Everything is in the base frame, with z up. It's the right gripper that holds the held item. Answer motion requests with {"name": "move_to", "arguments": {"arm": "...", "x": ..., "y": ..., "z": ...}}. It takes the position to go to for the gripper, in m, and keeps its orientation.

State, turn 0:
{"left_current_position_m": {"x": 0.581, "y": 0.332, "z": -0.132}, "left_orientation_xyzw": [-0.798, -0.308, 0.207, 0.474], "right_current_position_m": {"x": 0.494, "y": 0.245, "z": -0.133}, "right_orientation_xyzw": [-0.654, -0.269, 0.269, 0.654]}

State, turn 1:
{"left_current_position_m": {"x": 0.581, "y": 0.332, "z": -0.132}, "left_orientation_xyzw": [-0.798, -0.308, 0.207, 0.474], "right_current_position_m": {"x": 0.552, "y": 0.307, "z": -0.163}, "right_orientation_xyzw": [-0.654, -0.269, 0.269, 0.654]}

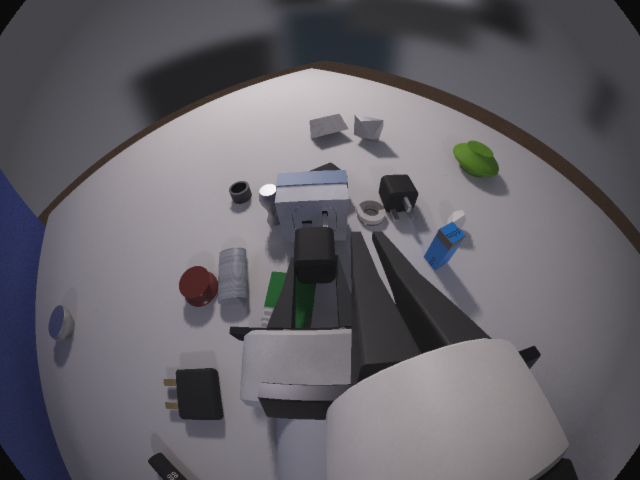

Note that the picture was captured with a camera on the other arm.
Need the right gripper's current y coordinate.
0.307 m

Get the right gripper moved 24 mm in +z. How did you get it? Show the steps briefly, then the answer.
Now at {"x": 0.552, "y": 0.307, "z": -0.163}
Move by {"x": 0.000, "y": 0.000, "z": 0.024}
x: 0.552 + 0.000 = 0.552
y: 0.307 + 0.000 = 0.307
z: -0.163 + 0.024 = -0.139
Answer: {"name": "move_to", "arguments": {"arm": "right", "x": 0.552, "y": 0.307, "z": -0.139}}
